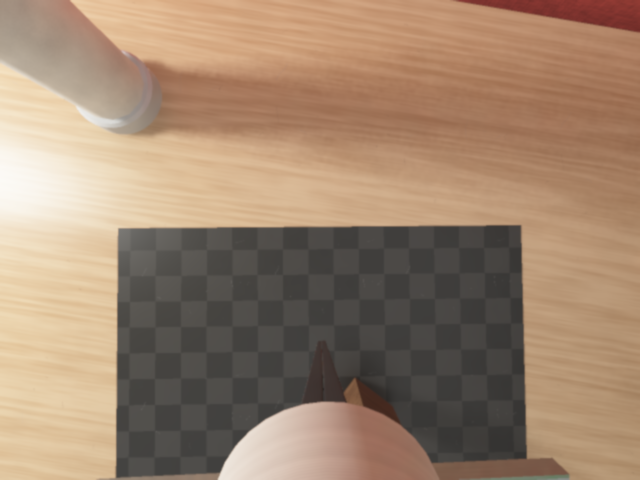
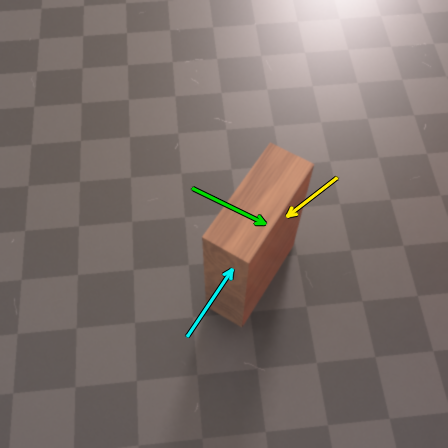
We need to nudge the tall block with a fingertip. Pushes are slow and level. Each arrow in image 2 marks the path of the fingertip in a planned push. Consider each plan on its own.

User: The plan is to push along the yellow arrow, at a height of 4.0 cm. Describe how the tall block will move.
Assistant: It slides along with almost no turn.

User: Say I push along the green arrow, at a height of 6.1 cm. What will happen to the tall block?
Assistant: It starts to tip over.
